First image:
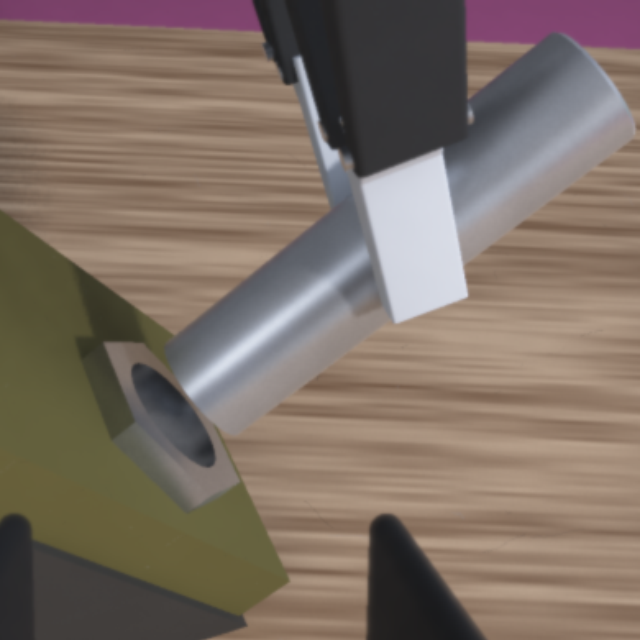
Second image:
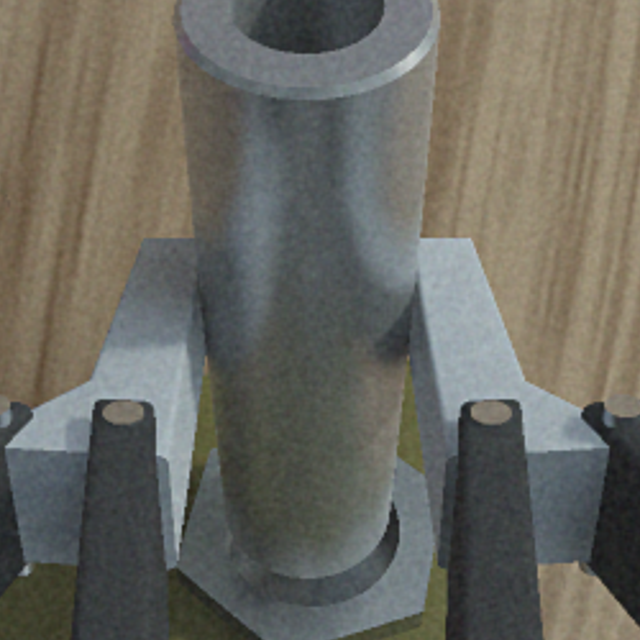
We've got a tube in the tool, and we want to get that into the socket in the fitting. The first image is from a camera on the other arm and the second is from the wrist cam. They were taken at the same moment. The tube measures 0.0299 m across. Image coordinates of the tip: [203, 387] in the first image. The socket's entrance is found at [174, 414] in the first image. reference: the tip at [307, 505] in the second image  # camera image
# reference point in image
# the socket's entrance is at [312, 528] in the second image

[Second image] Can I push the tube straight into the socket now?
Yes. It's lined up and straight, so guide it straight in.
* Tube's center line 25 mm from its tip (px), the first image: [279, 328]
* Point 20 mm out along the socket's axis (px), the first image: [234, 368]
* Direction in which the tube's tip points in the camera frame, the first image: [-0.76, 0.59, 0.27]
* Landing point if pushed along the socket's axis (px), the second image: [307, 530]
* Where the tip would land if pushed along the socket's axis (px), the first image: [172, 411]
